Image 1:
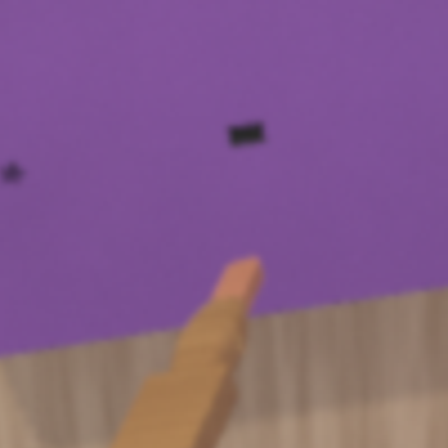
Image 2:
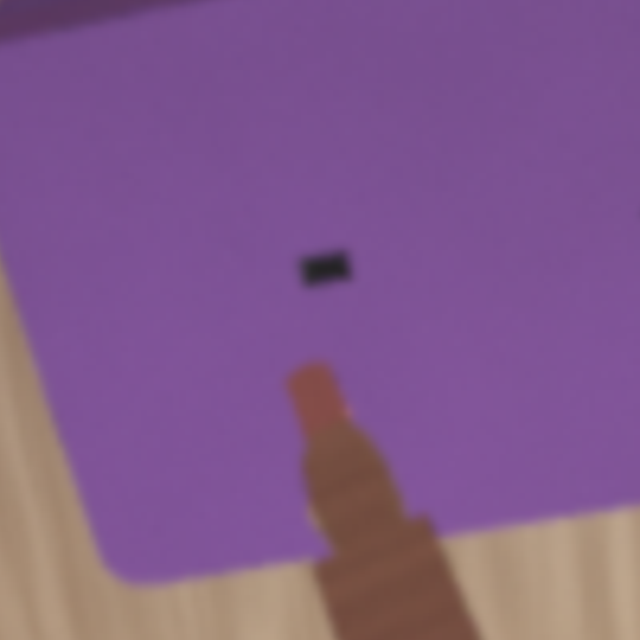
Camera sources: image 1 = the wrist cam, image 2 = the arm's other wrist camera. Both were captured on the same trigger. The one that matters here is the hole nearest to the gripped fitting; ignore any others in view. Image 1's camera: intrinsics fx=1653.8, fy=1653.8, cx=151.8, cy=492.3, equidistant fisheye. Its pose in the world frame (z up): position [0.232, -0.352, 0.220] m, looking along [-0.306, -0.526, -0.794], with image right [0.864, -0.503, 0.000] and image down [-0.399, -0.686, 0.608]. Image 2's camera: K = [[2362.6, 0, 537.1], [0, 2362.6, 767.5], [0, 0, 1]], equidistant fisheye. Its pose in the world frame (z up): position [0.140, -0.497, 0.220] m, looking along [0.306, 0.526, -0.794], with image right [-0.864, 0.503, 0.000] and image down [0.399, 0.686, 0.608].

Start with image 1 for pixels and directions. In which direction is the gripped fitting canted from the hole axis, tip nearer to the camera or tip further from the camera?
further
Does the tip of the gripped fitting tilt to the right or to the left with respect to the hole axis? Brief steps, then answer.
Tip at [250, 262]
30 mm back along its center line: [183, 406]
If it were straight, that would be at [266, 420]
The difference has a component of 80.9 px to the left
At about 10.66 px/mm, that's 80.9 / 10.66 = 7.6 mm
Its back end leans asin(7.6 / 30) = 15° that way, so its tip points to the right
Final answer: right
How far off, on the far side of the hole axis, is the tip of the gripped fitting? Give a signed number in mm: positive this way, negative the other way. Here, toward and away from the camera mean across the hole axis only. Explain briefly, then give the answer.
Image 1: tip at [250, 262], hole at [246, 134]
Image 2: tip at [306, 370], hole at [325, 268]
Let g be the gap along the axis, d the offset away from image 1's camera, and s the offset to the right in image 1
s ≈ -1.2 mm
In image 1 it looks 13.9 mm out along the axis: 0.43 g + 0.9 d + 0.01 s = 13.9
In image 2 it looks 7.7 mm out along the axis: 0.44 g - 0.85 d + 0.29 s = 7.7
Solving: g = 25.0 mm, d = 3.5 mm
Final answer: 3.5
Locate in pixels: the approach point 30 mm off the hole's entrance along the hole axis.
[260, 255]
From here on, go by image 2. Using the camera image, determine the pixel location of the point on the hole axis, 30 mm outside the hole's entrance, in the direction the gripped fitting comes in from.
[293, 442]
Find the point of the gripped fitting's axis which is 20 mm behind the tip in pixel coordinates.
[359, 508]
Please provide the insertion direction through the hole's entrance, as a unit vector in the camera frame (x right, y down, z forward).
[0.00, -0.61, 0.79]
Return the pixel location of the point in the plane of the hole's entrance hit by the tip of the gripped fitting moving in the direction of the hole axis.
[331, 230]
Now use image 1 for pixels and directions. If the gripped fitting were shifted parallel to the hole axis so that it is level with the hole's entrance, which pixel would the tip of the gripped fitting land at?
[239, 161]
